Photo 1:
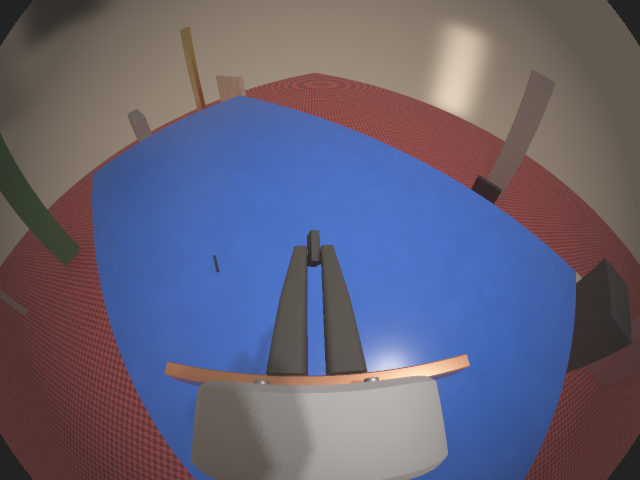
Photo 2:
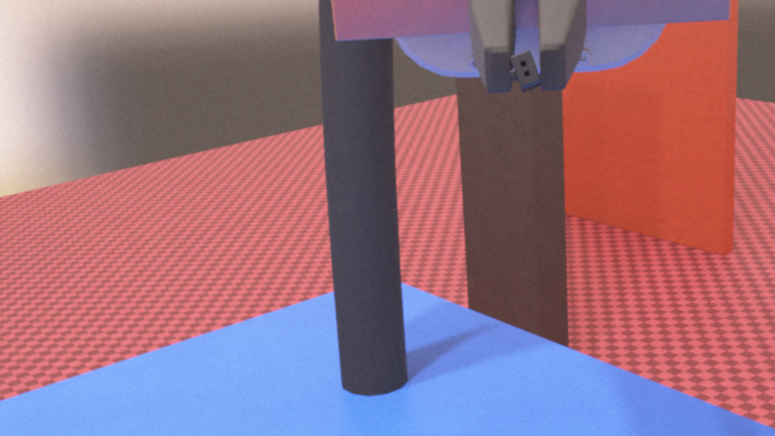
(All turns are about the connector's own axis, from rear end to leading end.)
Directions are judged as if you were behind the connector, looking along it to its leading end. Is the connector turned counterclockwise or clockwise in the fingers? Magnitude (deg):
19° clockwise
